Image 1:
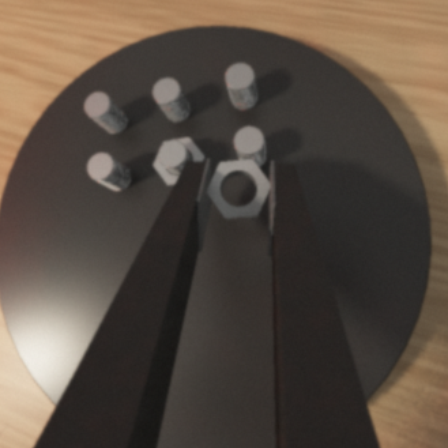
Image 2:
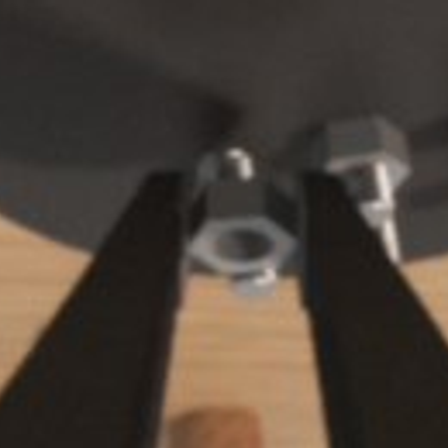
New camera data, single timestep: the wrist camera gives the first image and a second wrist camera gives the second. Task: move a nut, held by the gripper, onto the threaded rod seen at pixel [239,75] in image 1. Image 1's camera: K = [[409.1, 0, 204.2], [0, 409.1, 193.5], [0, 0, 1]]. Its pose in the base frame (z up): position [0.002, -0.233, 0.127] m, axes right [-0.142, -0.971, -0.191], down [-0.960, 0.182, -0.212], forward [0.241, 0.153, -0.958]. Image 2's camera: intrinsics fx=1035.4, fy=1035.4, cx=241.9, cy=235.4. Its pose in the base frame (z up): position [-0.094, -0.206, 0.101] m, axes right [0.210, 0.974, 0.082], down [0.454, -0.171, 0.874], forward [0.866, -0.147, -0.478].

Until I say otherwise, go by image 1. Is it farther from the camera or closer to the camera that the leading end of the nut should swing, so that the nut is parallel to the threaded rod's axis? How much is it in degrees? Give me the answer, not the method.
6.1 degrees closer
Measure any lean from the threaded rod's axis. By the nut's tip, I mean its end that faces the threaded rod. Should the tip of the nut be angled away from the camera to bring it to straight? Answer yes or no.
no
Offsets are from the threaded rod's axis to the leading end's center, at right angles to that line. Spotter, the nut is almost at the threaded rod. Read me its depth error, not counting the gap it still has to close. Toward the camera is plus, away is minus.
+31.1 mm
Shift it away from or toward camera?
Away
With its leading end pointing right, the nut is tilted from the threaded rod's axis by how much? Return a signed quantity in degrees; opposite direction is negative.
-2.9
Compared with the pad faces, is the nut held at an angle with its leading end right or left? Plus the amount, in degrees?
0.0 degrees
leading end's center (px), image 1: (239,192)
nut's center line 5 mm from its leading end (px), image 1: (238,189)
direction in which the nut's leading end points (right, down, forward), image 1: [0.12, 0.13, 0.99]
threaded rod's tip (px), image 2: (252,289)
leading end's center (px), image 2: (242,204)
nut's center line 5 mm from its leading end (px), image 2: (242,234)
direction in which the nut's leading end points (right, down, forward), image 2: [0.00, -0.83, 0.55]
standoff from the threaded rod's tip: 2.4 mm
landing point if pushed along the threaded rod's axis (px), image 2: (240,189)
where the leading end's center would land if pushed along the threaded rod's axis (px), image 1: (240,194)
